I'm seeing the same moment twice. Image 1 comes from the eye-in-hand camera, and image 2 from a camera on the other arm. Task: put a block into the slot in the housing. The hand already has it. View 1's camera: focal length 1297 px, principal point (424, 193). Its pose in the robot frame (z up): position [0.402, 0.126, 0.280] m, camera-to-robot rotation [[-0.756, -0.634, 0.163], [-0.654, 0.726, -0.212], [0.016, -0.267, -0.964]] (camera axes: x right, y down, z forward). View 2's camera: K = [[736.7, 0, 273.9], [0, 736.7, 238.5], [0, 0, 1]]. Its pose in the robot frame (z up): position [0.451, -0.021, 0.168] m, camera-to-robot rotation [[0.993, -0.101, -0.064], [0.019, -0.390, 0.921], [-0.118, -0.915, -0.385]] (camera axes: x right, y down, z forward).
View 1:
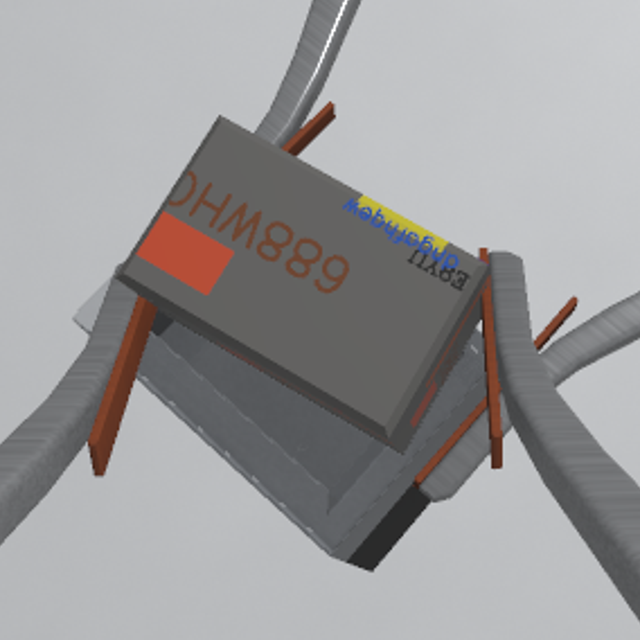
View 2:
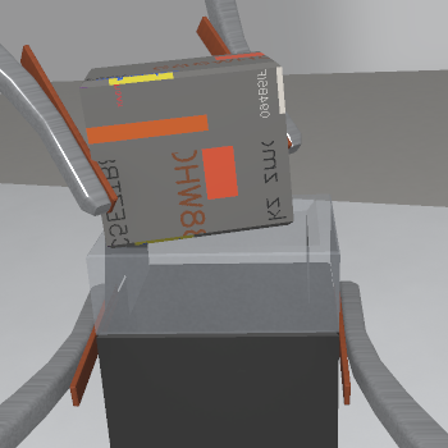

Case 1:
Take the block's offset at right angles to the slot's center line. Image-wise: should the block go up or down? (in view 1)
Down
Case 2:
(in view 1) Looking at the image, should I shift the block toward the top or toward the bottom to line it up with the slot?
Shift it toward the bottom of the image.
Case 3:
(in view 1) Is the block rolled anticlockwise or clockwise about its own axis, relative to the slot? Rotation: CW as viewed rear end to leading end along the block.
anticlockwise
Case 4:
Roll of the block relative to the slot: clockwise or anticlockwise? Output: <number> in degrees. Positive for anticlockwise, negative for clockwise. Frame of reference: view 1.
11
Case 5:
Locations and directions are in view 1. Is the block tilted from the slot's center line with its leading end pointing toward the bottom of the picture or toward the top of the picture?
up
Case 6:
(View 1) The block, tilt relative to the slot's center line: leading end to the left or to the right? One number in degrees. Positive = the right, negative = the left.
-2
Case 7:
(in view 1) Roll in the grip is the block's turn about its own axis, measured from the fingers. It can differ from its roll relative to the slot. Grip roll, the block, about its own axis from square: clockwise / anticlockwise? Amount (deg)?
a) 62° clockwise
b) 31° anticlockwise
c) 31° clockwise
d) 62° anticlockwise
c
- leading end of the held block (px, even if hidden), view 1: (330, 315)
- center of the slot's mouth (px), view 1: (283, 333)
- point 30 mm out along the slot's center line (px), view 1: (235, 273)
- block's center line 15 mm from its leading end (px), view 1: (316, 294)
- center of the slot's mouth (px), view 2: (220, 221)
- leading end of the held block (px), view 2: (198, 220)
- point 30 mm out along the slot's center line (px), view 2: (212, 69)
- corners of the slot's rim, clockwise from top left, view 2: (143, 204), (306, 201), (309, 241), (122, 243)
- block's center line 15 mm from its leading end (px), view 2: (188, 143)
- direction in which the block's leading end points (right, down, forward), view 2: [0.08, 0.93, 0.35]
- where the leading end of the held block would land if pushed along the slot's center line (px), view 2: (199, 231)
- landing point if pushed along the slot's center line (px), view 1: (332, 319)
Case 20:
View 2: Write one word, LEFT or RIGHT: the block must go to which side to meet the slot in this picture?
RIGHT
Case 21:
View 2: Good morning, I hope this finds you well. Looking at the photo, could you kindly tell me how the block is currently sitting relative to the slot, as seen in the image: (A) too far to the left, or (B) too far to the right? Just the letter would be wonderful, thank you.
A
